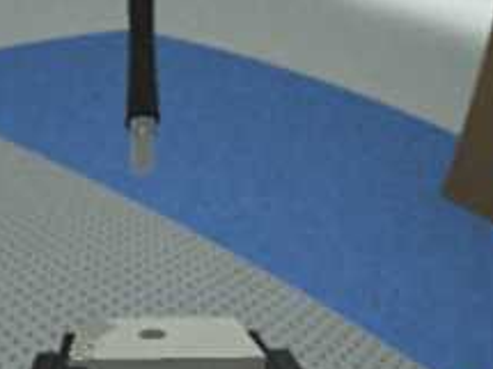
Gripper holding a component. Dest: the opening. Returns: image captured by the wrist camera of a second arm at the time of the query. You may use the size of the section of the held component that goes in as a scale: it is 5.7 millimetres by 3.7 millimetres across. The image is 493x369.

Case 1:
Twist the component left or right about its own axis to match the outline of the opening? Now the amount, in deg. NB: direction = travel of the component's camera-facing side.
Can't tell exactly from this view: probably between 23 deg left and 8 deg right. A closer look or another angle would help.
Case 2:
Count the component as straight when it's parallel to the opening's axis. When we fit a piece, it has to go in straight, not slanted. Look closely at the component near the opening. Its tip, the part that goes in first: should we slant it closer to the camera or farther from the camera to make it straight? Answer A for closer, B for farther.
B
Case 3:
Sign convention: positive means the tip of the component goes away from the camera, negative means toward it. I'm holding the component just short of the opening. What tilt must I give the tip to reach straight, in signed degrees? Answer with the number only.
10
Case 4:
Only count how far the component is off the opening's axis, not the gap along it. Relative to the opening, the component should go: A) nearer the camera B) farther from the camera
A
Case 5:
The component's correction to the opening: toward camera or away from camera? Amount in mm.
Toward camera, 6.5 mm.
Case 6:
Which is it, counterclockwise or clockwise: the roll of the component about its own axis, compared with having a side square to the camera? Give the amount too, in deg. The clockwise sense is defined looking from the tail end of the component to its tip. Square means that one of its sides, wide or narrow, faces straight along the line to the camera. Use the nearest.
Hard to tell from this view: somewhere between 18 deg clockwise and 13 deg counterclockwise. I'd look again from closer, or from another side.
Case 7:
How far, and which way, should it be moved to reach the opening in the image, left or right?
1.3 mm right
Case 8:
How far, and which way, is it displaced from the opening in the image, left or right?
1.3 mm left
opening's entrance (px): (152, 334)
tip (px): (142, 171)
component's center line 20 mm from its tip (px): (141, 59)
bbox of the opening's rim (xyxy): [138, 329, 166, 339]
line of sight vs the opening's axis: 75 deg
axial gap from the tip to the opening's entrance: 25.7 mm
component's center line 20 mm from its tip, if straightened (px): (141, 52)
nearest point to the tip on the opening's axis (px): (151, 169)
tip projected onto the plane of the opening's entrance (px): (144, 324)
